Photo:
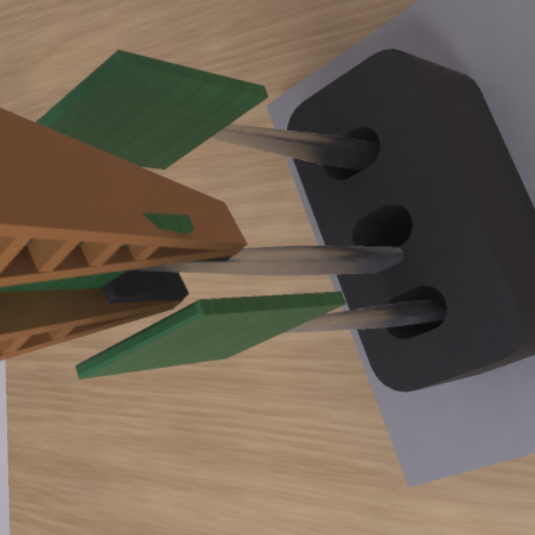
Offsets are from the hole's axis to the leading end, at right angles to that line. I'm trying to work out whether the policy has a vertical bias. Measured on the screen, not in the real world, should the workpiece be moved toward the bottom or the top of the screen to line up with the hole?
Top

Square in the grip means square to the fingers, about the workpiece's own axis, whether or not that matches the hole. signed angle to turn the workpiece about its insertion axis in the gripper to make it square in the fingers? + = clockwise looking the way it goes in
-11°

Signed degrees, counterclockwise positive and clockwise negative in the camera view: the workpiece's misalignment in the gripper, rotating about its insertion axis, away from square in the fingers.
-11°

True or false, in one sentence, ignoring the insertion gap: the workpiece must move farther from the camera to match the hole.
True, it must move farther from the camera.

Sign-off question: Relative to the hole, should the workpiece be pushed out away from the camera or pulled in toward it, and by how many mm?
Out away from the camera, 3.3 mm

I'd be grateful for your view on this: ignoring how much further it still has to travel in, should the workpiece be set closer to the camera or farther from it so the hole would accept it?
farther
